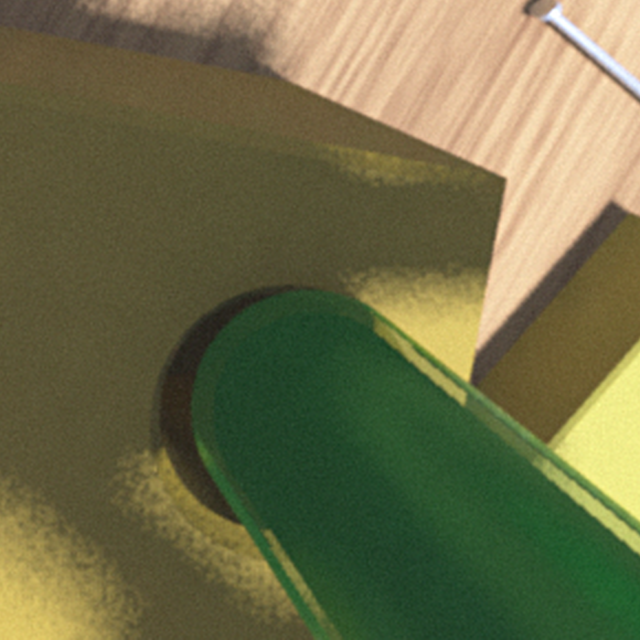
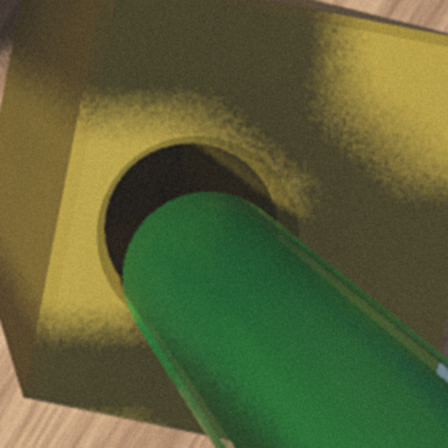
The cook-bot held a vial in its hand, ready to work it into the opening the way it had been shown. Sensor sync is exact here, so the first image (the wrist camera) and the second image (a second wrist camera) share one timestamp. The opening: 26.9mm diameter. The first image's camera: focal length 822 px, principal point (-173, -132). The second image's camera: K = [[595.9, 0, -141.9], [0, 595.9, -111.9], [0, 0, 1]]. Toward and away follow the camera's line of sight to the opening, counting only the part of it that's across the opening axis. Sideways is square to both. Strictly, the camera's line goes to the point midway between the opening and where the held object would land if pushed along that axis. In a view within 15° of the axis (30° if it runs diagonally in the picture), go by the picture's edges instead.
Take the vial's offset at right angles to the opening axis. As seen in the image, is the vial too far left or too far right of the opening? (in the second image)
Too far left

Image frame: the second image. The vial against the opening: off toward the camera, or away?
away
